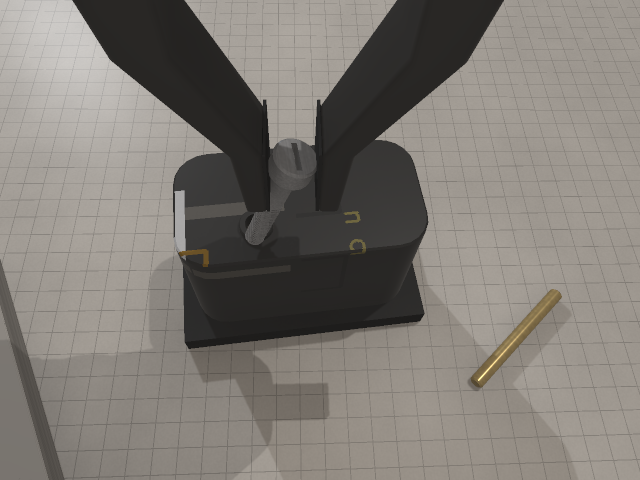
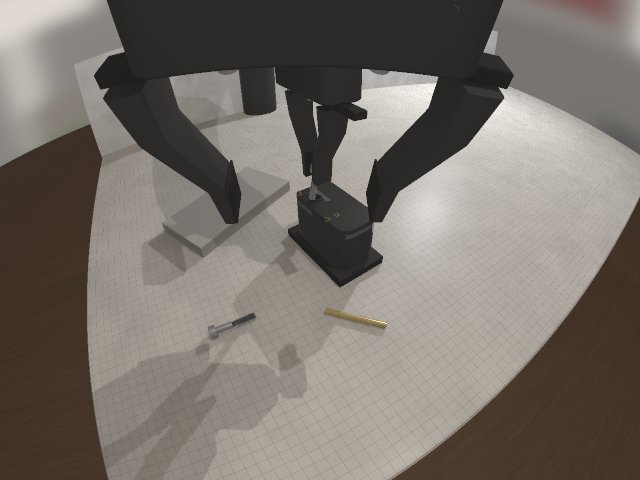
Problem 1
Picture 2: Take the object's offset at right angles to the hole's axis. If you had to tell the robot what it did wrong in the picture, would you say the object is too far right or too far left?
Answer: I'd say it's too far left.
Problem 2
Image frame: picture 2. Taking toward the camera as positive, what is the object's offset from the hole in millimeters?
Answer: 2 mm
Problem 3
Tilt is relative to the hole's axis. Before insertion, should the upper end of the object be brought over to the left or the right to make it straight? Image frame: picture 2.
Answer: left
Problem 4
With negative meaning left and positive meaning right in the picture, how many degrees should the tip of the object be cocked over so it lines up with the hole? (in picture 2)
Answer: 7.5°
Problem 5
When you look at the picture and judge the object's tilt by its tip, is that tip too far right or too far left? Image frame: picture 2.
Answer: The tip is too far left.
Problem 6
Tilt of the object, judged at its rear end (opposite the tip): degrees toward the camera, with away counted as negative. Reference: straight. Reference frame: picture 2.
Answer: 15.9°
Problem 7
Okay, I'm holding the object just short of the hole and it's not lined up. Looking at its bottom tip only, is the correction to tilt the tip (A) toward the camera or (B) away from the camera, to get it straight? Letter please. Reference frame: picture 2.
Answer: A
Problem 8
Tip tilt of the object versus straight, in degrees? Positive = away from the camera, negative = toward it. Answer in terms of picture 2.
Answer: +15.9°
